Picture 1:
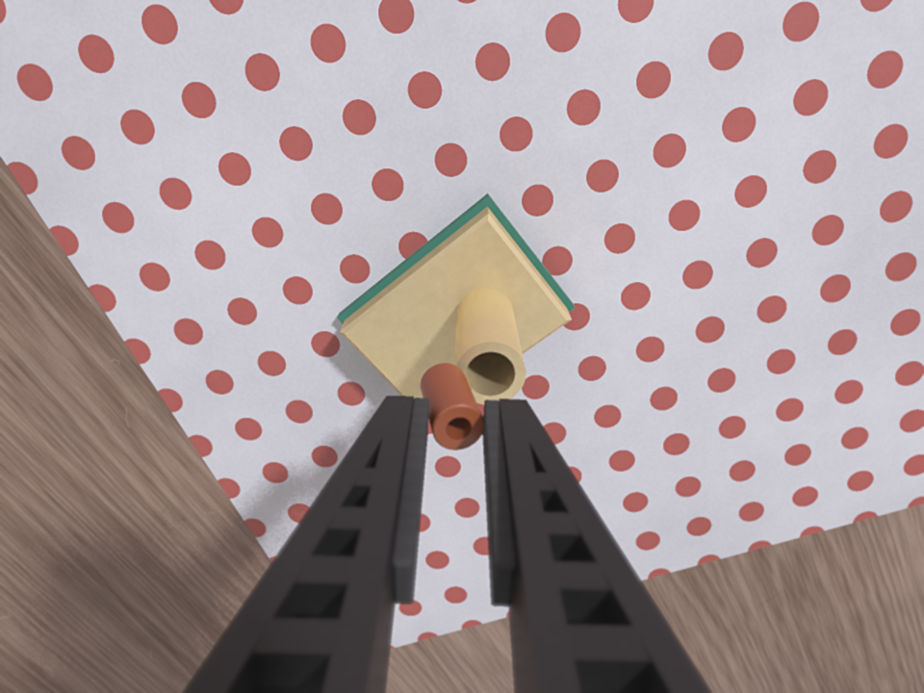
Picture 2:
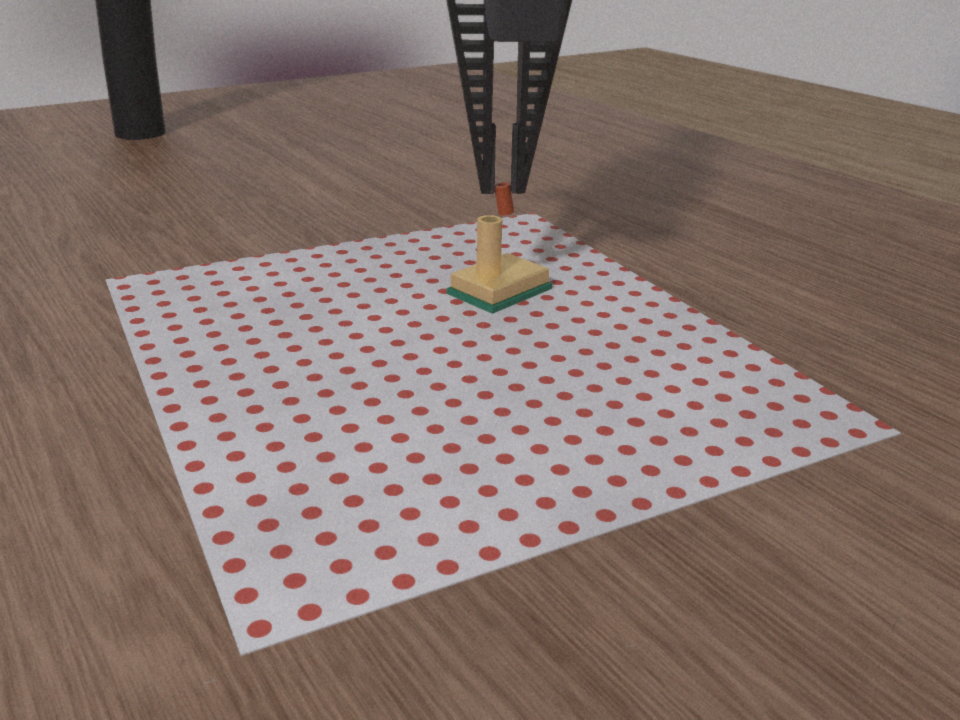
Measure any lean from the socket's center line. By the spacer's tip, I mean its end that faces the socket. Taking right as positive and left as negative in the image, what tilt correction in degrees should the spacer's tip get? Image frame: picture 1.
11°

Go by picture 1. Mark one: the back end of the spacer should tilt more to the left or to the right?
left

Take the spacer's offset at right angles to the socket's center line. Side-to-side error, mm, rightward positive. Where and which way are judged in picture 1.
-8.4 mm

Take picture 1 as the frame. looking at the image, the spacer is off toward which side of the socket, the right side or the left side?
the left side
